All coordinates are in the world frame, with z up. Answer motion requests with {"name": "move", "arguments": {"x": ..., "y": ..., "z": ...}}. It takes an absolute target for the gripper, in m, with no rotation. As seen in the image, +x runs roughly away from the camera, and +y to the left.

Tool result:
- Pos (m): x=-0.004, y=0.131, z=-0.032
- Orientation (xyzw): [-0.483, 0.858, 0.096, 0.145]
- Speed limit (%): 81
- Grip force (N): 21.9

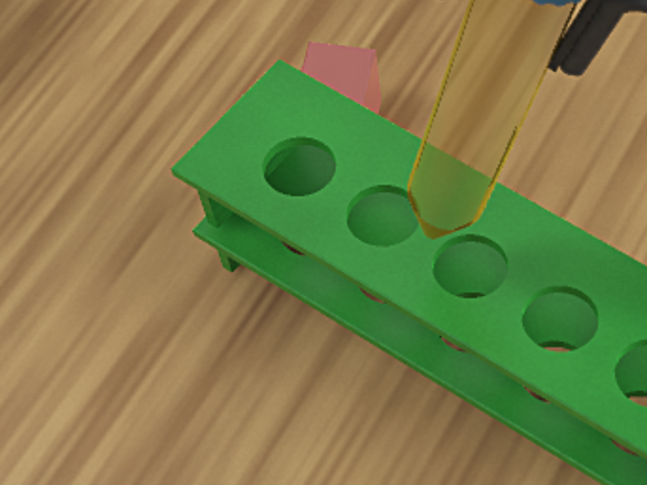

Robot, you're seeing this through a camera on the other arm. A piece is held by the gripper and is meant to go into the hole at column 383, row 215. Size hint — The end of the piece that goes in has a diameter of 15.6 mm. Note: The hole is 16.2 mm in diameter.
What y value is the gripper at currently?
0.131 m

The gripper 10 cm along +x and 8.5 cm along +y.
{"name": "move", "arguments": {"x": 0.096, "y": 0.216, "z": -0.032}}

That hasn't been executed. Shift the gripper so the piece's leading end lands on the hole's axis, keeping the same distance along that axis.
{"name": "move", "arguments": {"x": 0.009, "y": 0.140, "z": -0.032}}

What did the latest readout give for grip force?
21.9 N
